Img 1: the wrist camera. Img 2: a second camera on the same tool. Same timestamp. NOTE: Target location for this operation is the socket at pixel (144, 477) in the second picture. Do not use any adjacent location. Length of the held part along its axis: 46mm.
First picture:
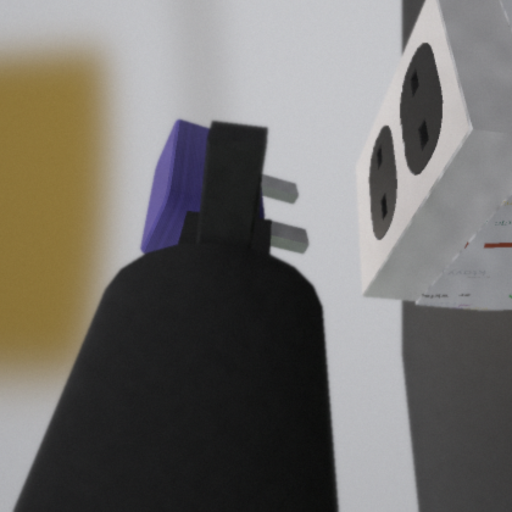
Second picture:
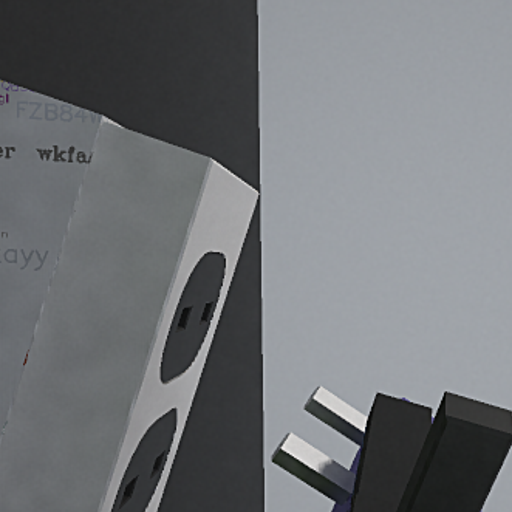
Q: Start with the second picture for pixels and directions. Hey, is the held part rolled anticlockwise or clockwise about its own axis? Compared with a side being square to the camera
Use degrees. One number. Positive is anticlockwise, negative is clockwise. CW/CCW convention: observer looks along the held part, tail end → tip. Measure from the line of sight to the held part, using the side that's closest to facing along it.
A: 35.1
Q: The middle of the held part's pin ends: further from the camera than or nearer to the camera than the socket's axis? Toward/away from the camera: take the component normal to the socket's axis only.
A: Nearer
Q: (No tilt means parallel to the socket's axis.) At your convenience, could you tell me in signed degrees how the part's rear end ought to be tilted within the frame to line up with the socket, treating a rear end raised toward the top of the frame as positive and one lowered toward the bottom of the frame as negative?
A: +17.3°
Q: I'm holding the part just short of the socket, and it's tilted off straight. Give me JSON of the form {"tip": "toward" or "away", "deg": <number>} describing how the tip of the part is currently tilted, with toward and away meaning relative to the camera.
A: {"tip": "toward", "deg": 5.0}
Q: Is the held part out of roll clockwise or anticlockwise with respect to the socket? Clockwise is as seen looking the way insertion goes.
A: Anticlockwise
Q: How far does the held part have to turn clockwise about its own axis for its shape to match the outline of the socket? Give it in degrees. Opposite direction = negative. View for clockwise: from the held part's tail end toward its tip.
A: 21.2
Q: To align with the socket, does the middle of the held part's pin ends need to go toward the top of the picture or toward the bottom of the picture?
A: Down
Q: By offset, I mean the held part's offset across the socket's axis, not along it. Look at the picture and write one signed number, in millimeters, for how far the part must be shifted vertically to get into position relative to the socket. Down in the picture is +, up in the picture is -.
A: +21.8 mm
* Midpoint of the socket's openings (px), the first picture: x=418, y=107
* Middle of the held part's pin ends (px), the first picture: x=300, y=216
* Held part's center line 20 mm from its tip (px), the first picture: x=242, y=201
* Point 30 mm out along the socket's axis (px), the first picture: x=327, y=94
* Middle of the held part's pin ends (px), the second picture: x=296, y=419
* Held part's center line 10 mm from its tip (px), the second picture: x=332, y=443
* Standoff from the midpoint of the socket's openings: 0.0325 m
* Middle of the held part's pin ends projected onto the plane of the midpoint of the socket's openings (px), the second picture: x=148, y=378
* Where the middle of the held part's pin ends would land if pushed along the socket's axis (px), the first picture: x=398, y=226
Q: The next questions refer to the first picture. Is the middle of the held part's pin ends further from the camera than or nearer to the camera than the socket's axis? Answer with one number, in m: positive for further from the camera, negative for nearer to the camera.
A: 0.0105
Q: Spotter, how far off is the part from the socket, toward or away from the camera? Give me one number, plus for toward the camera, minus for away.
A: -10.5 mm
